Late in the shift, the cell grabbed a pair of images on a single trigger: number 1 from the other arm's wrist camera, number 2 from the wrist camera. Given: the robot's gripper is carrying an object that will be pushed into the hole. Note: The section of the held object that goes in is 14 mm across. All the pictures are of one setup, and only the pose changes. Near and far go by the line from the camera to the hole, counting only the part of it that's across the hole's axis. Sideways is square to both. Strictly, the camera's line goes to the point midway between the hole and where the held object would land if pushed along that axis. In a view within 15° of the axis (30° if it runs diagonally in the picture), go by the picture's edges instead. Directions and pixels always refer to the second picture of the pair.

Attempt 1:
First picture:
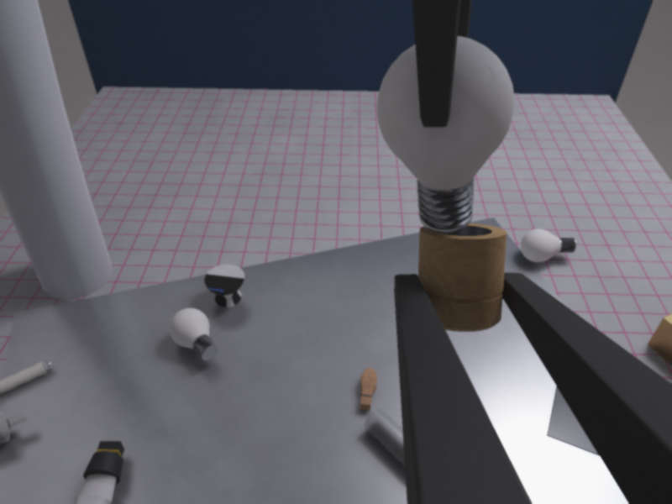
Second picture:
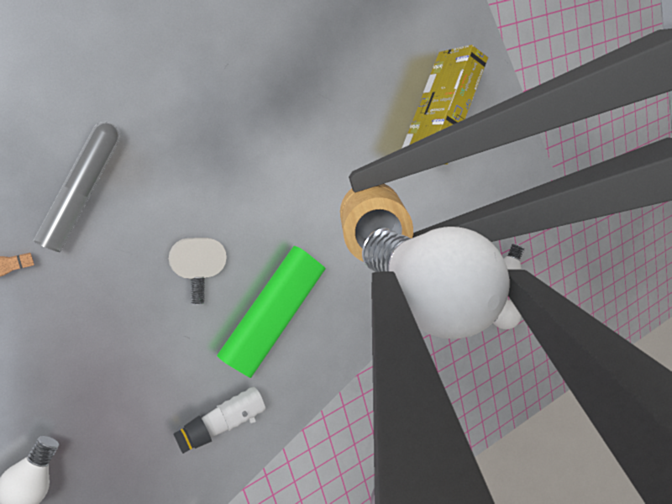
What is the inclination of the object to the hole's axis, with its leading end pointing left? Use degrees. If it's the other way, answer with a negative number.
28.7

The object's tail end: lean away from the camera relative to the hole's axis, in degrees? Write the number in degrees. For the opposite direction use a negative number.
11.5
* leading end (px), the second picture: (378, 248)
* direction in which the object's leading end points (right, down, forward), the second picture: [-0.55, -0.29, 0.79]
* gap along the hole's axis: 3.4 mm

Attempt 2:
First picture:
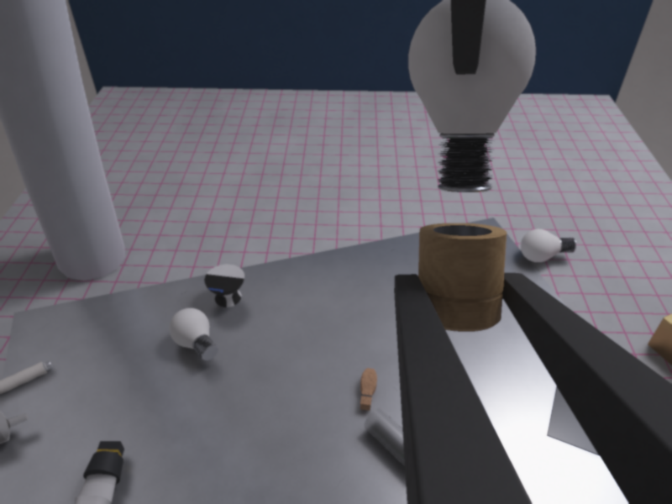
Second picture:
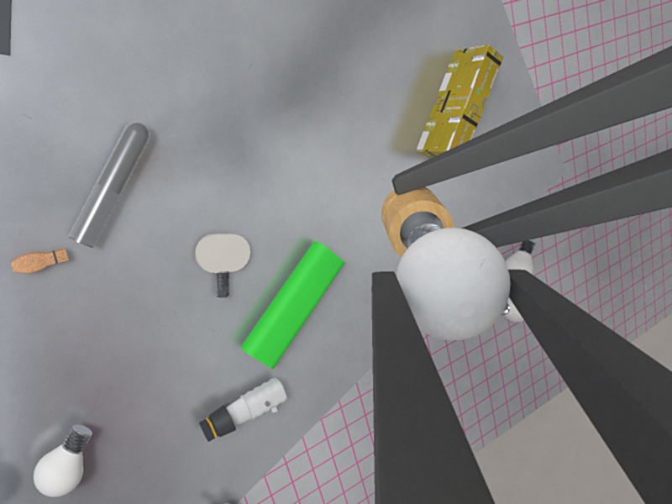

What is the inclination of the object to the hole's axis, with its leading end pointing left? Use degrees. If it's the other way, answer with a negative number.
0.0

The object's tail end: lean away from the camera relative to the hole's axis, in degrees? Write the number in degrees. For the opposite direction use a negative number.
0.0
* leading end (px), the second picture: (428, 243)
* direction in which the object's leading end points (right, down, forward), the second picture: [-0.04, -0.36, 0.93]
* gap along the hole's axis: 10.6 mm

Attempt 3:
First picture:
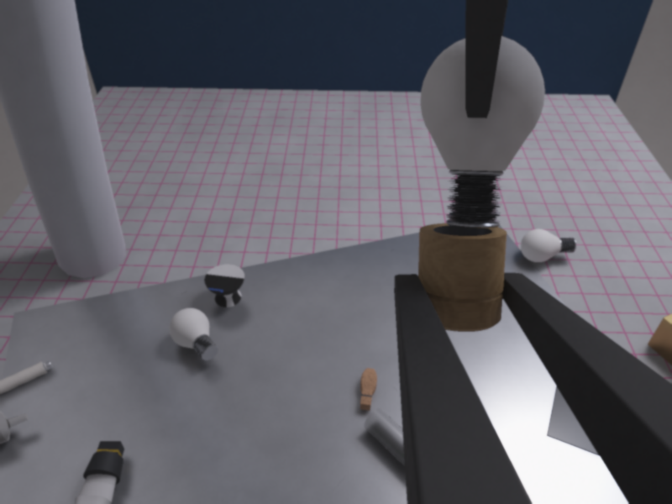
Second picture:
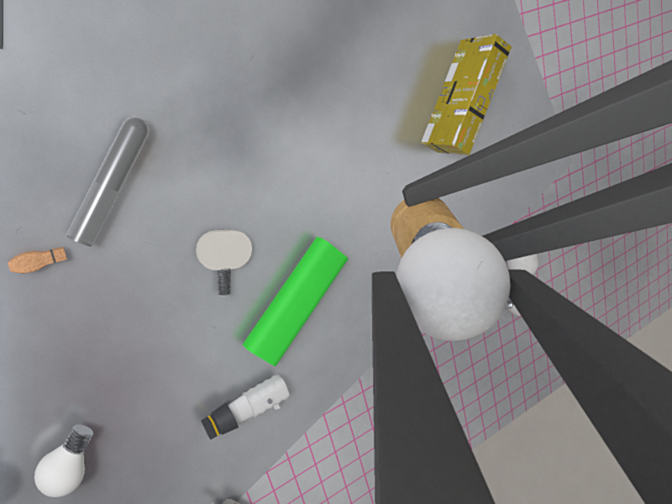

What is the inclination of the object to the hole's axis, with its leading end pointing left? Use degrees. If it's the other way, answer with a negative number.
-3.2

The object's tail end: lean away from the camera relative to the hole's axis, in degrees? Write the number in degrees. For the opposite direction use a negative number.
-2.8
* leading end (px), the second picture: (435, 241)
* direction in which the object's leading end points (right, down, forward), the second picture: [0.03, -0.37, 0.93]
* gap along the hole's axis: 1.4 mm
